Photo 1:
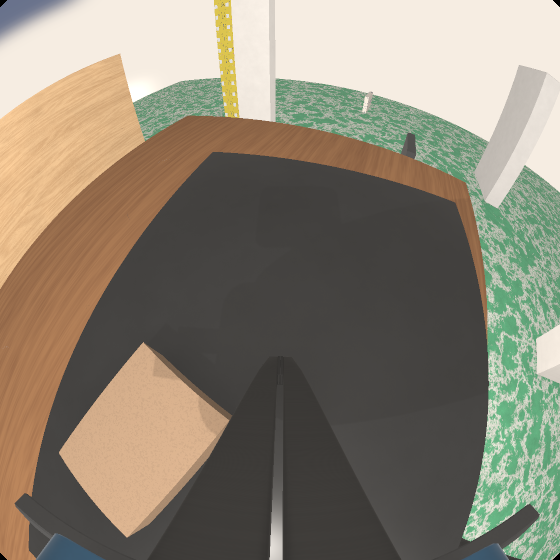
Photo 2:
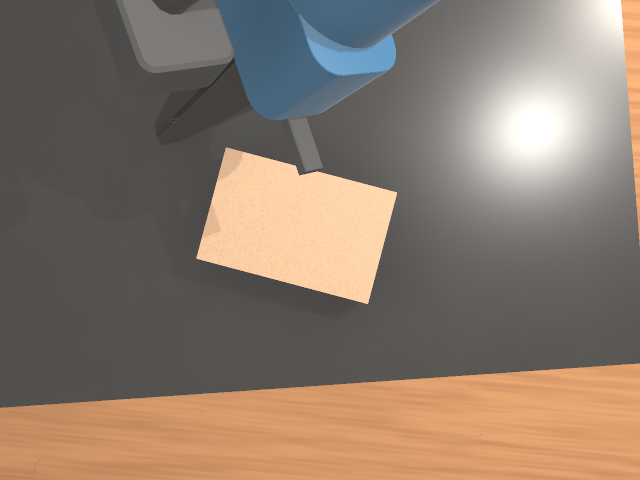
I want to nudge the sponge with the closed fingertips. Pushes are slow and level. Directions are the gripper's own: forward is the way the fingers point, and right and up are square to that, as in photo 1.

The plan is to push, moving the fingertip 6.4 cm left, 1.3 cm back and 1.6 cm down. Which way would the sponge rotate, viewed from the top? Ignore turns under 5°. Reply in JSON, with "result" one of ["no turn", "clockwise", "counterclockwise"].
{"result": "counterclockwise"}
